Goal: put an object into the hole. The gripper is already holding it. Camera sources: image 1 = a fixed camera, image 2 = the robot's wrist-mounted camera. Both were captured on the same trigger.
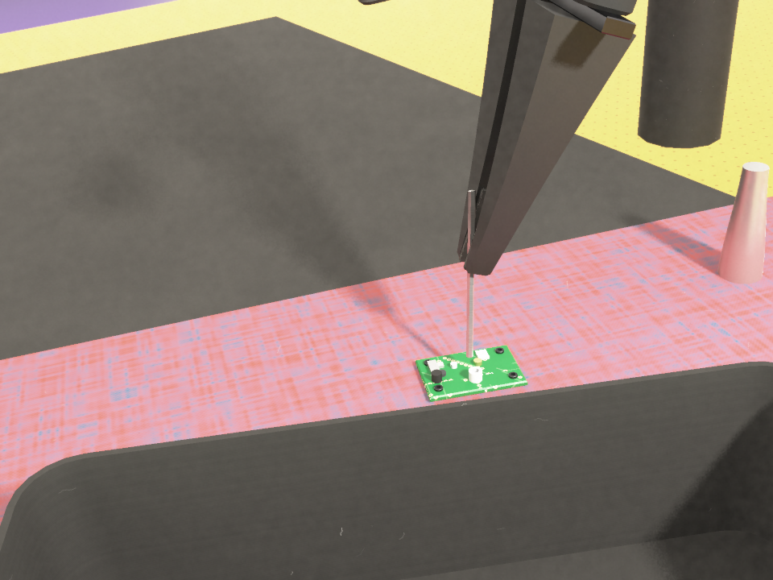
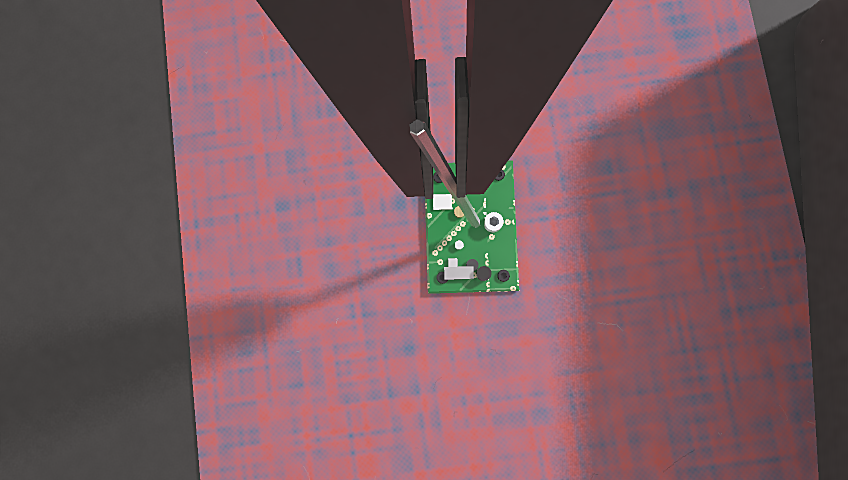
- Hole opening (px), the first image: (475, 370)
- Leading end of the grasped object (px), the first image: (469, 356)
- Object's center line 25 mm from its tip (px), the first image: (470, 308)
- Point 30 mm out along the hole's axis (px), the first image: (474, 317)
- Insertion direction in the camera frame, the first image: [0.07, 0.86, 0.51]
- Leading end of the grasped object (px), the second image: (475, 223)
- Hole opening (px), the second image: (494, 221)
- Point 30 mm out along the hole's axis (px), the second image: (503, 205)
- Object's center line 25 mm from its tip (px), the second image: (464, 204)
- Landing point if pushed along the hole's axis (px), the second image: (475, 224)
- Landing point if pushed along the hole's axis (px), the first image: (469, 363)
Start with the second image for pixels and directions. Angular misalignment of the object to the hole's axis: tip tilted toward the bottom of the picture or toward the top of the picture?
Down
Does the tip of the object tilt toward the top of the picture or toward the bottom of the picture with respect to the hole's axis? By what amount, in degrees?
5° down
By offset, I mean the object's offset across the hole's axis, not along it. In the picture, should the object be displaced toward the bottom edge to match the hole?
No
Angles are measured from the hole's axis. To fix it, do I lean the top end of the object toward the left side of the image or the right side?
Right side
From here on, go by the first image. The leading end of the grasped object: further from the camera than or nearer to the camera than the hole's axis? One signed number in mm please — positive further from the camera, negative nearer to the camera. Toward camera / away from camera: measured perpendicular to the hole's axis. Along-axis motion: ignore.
6
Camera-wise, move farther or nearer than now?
Nearer
